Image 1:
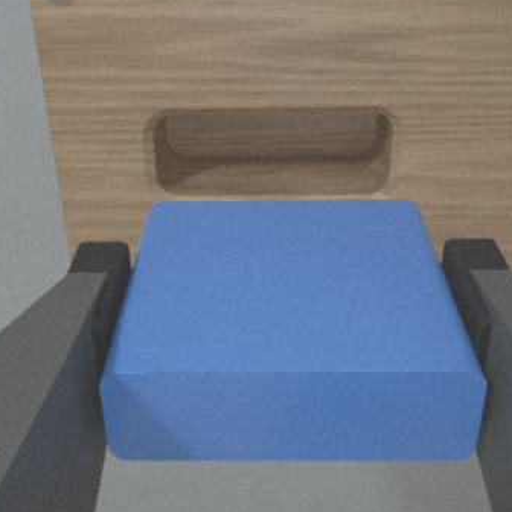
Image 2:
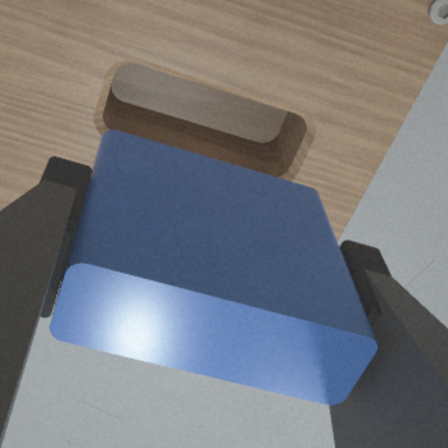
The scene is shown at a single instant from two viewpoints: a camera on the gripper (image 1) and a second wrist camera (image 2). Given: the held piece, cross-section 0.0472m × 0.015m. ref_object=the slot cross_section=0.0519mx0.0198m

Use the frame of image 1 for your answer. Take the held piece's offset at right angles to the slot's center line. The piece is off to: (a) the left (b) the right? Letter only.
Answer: b
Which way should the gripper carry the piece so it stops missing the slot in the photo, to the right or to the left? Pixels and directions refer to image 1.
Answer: It should carry it to the left.
